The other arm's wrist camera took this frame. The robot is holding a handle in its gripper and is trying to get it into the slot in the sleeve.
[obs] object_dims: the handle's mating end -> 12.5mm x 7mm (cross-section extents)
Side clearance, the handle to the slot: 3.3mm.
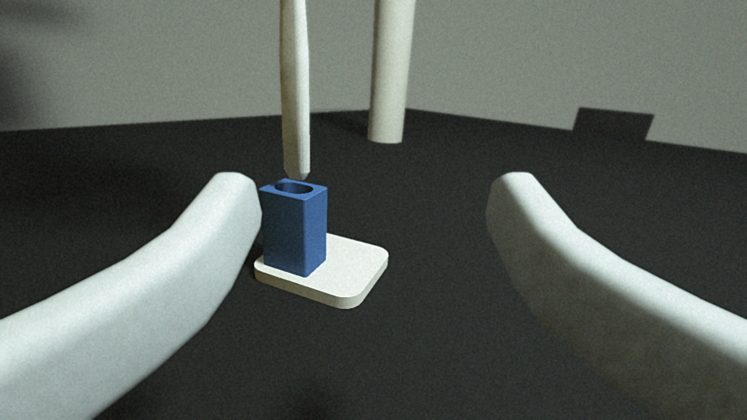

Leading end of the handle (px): (297, 178)
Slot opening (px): (293, 187)
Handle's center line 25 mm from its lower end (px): (295, 123)
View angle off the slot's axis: 71°
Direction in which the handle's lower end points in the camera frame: [-0.07, 0.92, 0.39]
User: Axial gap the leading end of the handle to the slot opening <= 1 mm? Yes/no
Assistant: No
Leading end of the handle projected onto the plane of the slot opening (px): (297, 189)
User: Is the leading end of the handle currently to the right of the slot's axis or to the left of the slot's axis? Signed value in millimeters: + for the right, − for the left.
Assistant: +1.5
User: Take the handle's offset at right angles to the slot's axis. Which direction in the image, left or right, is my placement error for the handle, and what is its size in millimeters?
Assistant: Right, 1.5 mm
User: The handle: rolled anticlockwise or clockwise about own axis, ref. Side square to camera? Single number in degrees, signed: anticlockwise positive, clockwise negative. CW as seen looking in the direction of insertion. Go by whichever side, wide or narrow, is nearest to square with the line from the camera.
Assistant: -35
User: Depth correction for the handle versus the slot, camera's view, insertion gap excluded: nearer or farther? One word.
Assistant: farther
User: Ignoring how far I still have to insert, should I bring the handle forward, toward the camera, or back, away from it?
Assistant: I should bring it back.
